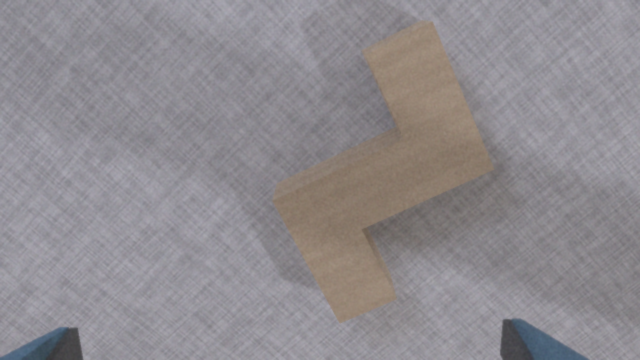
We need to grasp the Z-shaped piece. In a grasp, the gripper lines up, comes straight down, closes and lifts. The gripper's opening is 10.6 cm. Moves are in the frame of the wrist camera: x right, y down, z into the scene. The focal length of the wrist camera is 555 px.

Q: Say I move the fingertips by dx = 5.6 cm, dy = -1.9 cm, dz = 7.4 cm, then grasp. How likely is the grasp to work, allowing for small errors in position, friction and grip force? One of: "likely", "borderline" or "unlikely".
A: unlikely

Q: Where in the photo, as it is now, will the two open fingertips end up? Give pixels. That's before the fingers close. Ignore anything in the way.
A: [309, 238] and [583, 232]

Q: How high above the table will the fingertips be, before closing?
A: 1.1 cm
